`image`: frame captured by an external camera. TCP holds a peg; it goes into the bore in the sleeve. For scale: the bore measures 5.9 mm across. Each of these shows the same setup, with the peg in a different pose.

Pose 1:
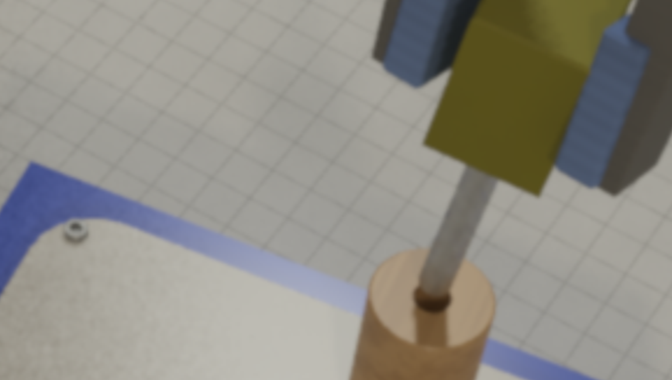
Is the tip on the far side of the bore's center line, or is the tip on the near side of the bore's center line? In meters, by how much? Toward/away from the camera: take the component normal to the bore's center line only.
0.000 m

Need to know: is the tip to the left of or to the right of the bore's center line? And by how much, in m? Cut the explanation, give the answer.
0.000 m
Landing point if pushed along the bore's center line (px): [430, 296]
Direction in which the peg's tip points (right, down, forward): [-0.15, 0.53, 0.83]

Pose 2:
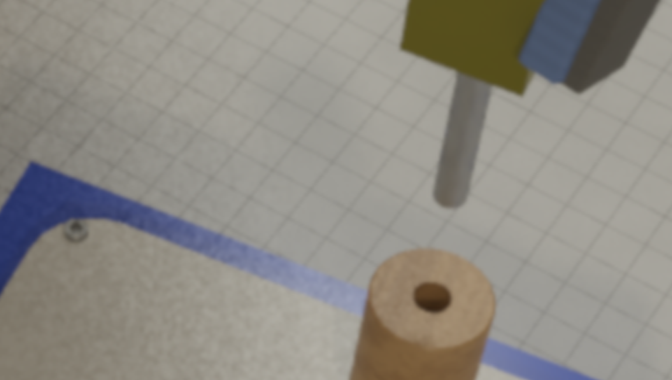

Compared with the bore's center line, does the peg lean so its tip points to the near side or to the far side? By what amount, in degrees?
2° to the far side

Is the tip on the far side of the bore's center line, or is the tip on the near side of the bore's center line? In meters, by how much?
0.003 m to the far side

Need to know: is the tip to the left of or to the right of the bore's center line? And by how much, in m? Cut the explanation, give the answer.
0.001 m left
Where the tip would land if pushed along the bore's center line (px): [429, 278]
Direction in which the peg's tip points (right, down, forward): [-0.02, 0.53, 0.85]

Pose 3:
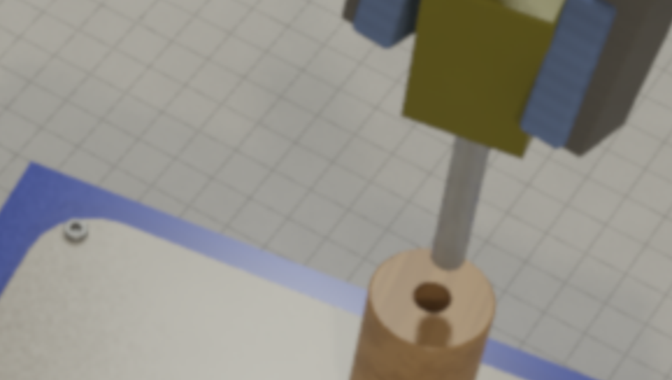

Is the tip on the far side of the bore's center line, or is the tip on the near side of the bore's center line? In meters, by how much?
0.001 m to the far side

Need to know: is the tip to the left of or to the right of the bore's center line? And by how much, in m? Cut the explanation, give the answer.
0.001 m right
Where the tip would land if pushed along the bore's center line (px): [438, 294]
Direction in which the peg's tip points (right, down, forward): [-0.02, 0.56, 0.83]

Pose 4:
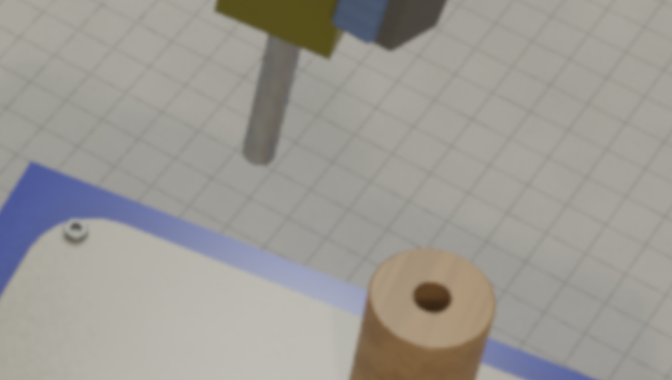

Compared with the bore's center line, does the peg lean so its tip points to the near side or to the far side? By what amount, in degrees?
2° to the far side

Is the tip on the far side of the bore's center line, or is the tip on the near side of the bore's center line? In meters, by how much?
0.013 m to the far side

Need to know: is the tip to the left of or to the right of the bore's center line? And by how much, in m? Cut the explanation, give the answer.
0.029 m left
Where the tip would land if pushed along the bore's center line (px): [252, 192]
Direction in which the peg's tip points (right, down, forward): [-0.10, 0.52, 0.85]

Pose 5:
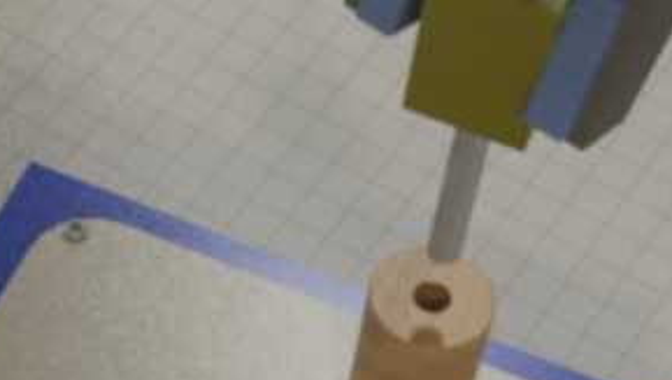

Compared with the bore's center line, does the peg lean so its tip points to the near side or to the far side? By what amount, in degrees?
0°

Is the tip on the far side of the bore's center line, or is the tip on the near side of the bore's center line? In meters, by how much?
0.000 m

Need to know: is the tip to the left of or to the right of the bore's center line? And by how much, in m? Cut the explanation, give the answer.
0.000 m
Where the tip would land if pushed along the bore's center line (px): [432, 297]
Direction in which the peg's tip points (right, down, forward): [-0.04, 0.56, 0.83]

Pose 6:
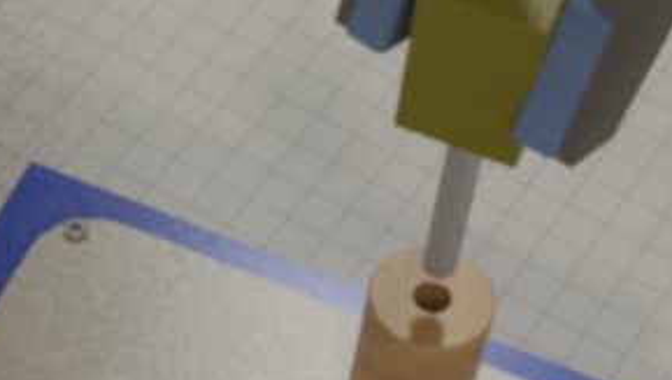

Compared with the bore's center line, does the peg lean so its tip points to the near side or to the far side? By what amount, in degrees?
0°

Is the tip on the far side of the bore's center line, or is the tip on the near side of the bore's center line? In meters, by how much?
0.000 m

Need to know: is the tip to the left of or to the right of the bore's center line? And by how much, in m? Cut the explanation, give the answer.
0.000 m
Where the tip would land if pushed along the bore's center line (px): [430, 298]
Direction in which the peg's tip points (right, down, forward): [-0.03, 0.56, 0.83]

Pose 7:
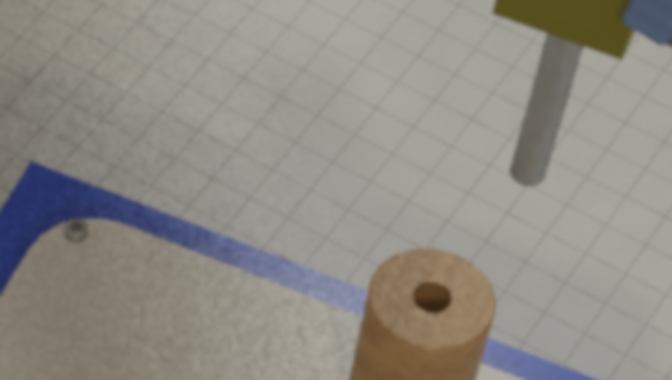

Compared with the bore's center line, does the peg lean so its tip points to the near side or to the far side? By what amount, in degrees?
0°

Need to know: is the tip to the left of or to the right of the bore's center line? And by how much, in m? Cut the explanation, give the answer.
0.008 m right
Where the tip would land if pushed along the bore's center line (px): [490, 303]
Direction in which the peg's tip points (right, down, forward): [-0.04, 0.56, 0.83]
